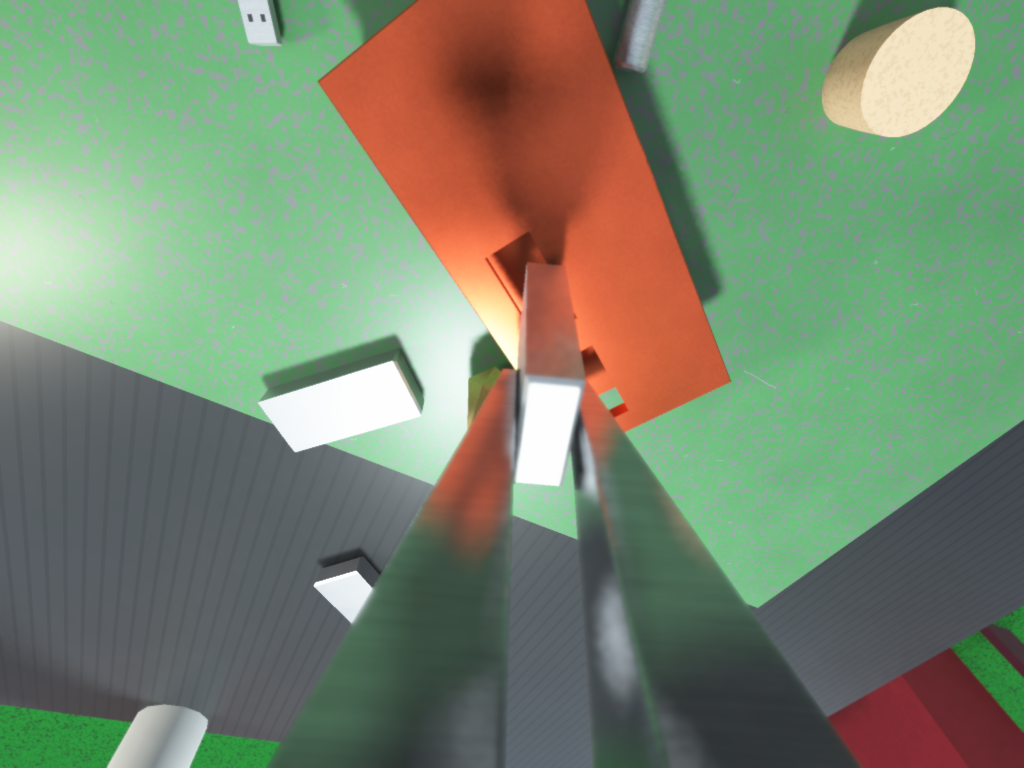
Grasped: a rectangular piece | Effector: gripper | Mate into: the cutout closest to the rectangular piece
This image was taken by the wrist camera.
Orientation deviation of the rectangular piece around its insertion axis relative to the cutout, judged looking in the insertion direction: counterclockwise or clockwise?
clockwise

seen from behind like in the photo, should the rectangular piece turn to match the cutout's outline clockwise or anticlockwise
anticlockwise

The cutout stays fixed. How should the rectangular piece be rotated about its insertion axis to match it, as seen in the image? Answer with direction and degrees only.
counterclockwise 35.8 degrees

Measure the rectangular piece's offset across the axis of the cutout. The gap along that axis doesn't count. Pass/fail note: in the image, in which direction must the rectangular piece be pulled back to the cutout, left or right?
Left

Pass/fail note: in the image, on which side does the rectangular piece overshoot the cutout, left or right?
Right

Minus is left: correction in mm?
-1 mm

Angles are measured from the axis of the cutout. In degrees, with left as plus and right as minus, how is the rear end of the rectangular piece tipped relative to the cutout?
+5.5°

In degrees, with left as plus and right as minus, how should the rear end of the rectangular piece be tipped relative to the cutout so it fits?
-5.5°

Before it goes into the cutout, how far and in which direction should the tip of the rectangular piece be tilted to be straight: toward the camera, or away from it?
1.6° away from the camera

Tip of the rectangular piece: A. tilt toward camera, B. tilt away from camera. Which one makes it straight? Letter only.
B

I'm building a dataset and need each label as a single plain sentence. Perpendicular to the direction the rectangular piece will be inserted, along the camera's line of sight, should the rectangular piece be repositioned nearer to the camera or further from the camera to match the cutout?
It should be repositioned nearer to the camera.

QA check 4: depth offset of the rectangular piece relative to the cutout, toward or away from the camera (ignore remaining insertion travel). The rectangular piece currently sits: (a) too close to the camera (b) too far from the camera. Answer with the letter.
b
